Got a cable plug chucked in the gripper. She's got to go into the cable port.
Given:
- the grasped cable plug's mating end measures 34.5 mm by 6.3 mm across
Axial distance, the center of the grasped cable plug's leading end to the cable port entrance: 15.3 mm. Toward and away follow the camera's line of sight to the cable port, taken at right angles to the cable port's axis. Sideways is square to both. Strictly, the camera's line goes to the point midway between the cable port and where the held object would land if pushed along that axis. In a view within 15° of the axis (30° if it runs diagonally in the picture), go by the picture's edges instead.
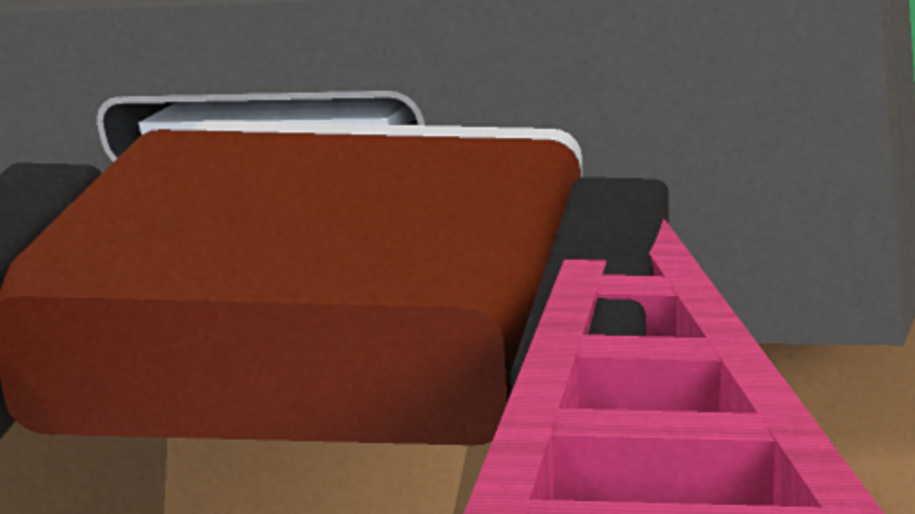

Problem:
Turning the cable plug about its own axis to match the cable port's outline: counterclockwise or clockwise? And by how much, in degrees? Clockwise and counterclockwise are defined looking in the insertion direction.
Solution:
counterclockwise, 7 degrees
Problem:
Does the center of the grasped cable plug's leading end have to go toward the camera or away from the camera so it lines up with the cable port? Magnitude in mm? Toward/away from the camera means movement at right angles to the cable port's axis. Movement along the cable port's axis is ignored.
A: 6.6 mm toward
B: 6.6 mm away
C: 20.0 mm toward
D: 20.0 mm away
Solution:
D
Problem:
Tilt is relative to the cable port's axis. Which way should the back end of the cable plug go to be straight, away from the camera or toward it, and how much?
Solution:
Away from the camera, 9 degrees.
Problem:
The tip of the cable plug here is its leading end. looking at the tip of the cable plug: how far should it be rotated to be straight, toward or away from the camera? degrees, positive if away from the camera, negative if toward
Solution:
-9°
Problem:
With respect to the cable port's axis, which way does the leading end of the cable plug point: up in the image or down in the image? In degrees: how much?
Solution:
up, 8 degrees
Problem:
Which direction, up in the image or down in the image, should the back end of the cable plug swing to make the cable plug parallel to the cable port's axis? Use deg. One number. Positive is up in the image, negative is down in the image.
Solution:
8
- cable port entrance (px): [258, 132]
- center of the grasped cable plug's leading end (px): [384, 157]
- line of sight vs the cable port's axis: 36 degrees
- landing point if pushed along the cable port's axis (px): [454, 105]
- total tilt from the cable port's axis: 12 degrees
